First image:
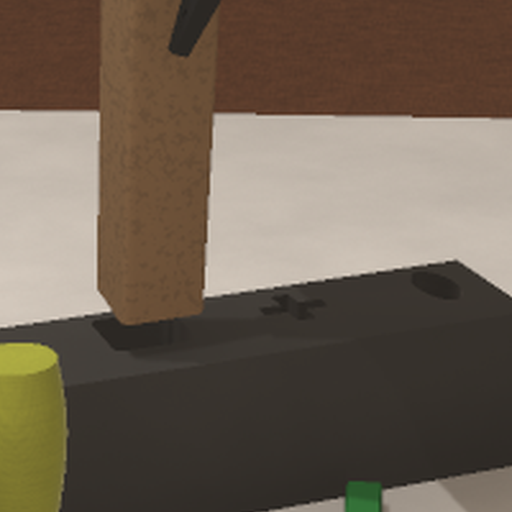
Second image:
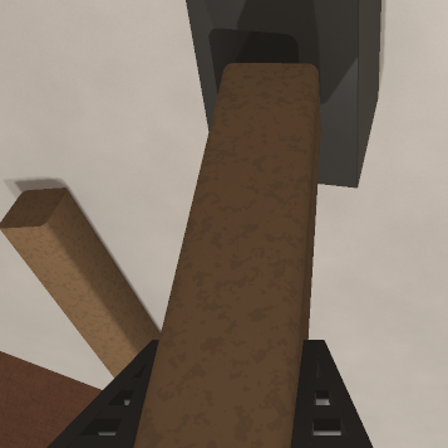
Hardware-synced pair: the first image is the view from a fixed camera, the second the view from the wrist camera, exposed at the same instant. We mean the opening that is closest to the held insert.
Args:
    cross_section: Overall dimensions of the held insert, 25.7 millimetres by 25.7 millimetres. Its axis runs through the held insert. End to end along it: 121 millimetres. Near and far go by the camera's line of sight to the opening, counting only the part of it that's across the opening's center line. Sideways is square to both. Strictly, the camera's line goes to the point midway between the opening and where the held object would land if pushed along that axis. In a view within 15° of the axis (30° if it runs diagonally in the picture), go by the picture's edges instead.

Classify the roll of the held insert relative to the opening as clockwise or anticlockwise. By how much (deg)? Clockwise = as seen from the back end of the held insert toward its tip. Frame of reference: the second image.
0°
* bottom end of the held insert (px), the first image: [149, 298]
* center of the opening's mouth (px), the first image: [143, 330]
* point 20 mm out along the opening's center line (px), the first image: [141, 267]
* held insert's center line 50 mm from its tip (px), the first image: [155, 140]
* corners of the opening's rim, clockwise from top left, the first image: [88, 321], [168, 309], [199, 339], [115, 352]
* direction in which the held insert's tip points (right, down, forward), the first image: [-0.02, 0.81, 0.58]
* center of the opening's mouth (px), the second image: [256, 70]
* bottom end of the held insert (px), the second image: [274, 102]
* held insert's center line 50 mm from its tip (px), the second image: [255, 232]
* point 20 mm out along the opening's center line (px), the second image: [237, 111]
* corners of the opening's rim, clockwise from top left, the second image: [206, 26], [297, 35], [301, 110], [218, 102]
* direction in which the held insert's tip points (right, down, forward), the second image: [0.00, -0.70, 0.71]
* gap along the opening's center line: 13.4 mm
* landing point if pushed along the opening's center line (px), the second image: [284, 75]
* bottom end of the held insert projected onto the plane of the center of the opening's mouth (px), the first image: [150, 340]
